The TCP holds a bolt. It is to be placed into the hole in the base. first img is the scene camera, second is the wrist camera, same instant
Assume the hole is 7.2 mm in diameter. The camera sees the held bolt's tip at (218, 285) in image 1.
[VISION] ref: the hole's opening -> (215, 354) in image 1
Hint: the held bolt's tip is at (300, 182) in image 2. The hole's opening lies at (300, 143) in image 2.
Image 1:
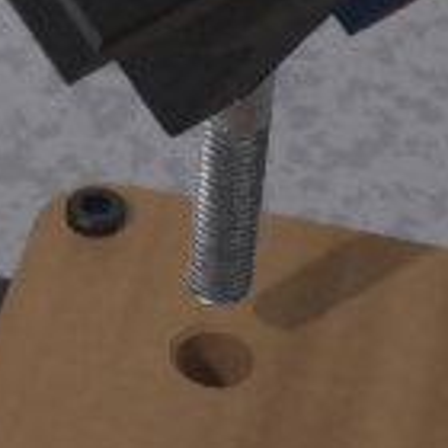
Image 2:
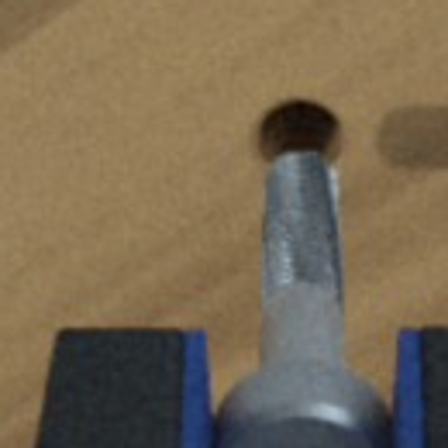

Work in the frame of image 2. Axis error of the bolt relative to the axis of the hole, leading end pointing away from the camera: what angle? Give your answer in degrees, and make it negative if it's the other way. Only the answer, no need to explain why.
0

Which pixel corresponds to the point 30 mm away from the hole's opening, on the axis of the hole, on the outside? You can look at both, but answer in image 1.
(242, 109)

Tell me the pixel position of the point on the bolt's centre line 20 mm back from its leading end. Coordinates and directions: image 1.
(236, 119)

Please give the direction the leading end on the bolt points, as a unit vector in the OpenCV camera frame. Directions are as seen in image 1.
[0.02, 0.73, 0.68]

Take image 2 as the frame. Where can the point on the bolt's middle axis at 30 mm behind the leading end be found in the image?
(302, 387)

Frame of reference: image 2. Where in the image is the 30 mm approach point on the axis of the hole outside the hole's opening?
(302, 327)

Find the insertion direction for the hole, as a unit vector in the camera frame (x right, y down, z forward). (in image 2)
[-0.01, -0.47, 0.88]

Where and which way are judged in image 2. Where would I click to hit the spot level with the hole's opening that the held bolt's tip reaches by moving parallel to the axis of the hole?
(300, 137)

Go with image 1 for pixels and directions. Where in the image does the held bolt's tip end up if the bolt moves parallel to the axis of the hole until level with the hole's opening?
(211, 351)

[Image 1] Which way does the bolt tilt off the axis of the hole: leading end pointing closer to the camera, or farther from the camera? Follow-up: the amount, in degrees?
0°
